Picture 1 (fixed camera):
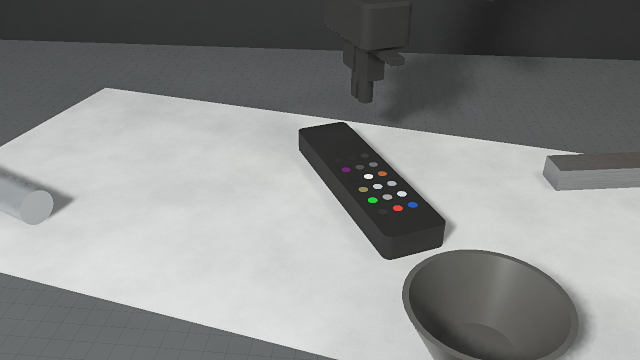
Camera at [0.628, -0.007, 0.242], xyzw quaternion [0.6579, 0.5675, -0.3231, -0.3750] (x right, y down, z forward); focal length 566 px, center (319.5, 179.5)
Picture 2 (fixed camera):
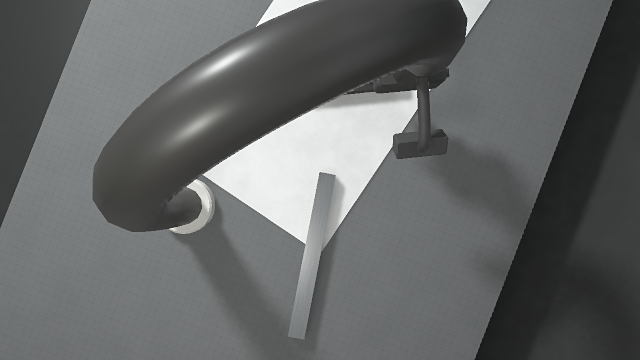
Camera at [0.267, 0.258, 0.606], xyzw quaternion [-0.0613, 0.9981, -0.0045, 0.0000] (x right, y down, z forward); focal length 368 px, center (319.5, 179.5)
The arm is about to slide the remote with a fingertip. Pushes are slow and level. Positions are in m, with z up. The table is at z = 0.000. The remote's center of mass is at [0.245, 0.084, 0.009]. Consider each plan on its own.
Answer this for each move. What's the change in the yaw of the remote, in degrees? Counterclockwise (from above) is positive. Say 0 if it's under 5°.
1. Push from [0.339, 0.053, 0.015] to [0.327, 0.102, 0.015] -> 14
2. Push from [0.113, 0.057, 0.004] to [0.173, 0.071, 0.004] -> 0
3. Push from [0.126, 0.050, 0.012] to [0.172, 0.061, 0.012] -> 0
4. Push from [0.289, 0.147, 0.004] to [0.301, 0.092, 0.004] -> -18
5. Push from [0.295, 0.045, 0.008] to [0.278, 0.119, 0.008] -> 32
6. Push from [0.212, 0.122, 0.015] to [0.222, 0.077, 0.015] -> 18
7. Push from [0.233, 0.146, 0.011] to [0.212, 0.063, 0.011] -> 25
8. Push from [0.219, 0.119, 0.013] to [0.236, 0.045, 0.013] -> 37
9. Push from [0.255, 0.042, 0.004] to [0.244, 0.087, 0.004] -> 0
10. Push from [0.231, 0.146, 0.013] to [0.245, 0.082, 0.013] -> 0
